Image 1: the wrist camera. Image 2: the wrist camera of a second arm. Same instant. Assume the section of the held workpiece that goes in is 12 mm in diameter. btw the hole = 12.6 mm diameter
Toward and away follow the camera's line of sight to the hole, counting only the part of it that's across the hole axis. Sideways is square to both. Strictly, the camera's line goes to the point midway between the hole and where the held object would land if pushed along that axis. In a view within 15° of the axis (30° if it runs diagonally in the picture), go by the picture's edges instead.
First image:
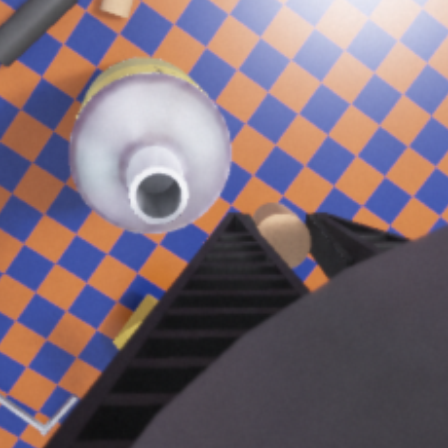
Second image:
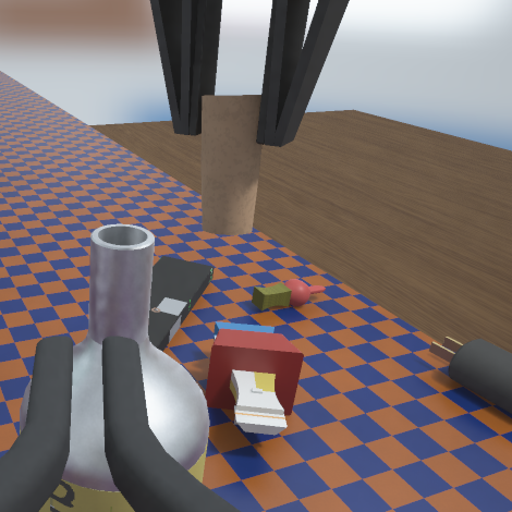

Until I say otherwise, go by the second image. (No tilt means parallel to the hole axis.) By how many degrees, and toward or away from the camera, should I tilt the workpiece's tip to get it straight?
9 degrees, away from the camera.

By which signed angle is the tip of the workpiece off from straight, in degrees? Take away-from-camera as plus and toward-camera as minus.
-9°

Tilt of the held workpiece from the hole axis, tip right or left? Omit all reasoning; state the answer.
Right

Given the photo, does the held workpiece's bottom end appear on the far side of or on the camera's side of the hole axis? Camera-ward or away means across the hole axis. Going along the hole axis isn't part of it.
Camera's side

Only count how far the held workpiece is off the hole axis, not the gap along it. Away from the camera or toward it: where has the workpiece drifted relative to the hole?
Toward it
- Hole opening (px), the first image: (158, 195)
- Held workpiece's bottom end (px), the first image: (272, 222)
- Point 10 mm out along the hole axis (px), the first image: (160, 205)
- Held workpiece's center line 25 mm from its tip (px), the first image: (280, 239)
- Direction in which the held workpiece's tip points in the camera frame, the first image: [0.06, -0.12, 0.99]
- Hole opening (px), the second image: (122, 235)
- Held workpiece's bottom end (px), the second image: (226, 229)
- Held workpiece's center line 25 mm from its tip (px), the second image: (233, 109)
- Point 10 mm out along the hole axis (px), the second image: (124, 198)
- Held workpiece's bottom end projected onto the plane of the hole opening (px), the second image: (221, 273)
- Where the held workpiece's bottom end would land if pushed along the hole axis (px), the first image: (264, 211)
